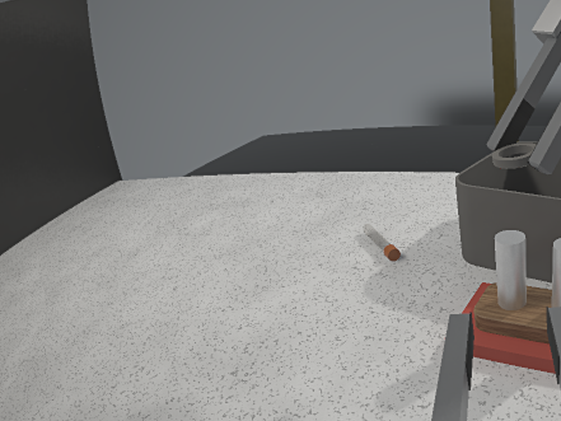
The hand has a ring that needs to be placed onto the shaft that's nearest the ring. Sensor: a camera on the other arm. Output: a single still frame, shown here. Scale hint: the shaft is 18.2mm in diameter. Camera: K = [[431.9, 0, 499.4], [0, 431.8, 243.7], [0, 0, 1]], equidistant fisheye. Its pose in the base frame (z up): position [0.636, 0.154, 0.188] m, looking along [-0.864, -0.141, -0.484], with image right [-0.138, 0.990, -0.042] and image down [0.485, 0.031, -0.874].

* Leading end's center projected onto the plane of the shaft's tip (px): (519, 233)
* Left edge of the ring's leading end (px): (493, 163)
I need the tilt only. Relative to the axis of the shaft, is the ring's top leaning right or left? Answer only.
Left
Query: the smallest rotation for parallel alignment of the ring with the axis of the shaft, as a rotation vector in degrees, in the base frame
[-8, -3, 0]
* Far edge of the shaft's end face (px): (510, 230)
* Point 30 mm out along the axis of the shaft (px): (508, 189)
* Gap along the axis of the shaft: 45 mm
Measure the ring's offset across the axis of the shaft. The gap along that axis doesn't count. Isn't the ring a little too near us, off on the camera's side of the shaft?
No
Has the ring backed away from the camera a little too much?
Yes
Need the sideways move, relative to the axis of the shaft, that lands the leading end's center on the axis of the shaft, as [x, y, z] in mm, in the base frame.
[5.4, -4.7, 0.0]
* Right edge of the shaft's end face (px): (525, 236)
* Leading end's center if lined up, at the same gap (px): (507, 162)
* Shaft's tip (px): (510, 237)
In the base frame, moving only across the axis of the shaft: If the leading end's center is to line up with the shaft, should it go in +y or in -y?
-y
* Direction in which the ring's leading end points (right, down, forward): [0.19, 0.84, 0.51]
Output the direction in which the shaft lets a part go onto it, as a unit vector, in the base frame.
[0.00, 0.00, -1.00]
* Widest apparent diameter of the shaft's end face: 31 px
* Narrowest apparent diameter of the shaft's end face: 15 px
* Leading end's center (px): (517, 159)
